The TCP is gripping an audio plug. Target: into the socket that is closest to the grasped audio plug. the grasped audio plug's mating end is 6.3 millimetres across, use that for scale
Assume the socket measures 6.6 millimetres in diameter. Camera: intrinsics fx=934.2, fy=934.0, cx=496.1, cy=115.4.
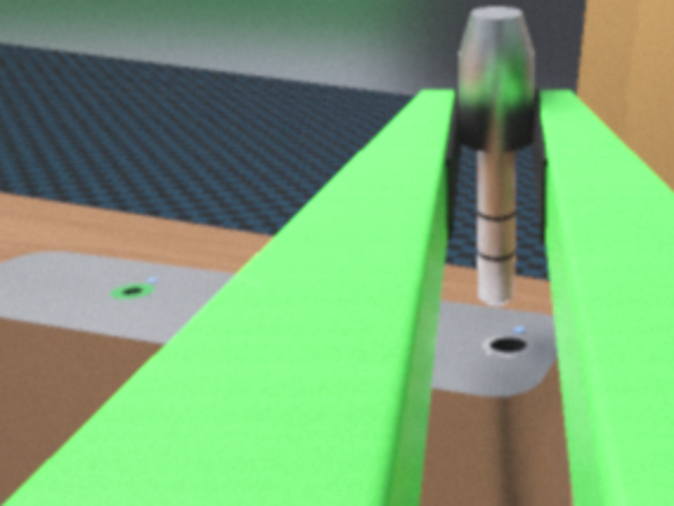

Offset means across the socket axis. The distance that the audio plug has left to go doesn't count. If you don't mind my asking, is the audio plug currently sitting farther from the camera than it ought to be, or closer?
farther
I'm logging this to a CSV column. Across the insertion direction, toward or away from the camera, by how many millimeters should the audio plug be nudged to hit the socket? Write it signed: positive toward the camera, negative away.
3
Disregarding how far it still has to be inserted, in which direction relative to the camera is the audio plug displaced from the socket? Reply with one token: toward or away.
away
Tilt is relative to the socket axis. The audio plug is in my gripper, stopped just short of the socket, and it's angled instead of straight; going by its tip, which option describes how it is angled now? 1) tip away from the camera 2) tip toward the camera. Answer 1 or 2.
1
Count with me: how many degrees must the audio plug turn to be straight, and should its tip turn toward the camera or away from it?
8 degrees, toward the camera.
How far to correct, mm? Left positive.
-2 mm
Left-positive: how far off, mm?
2 mm
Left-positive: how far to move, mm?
-2 mm
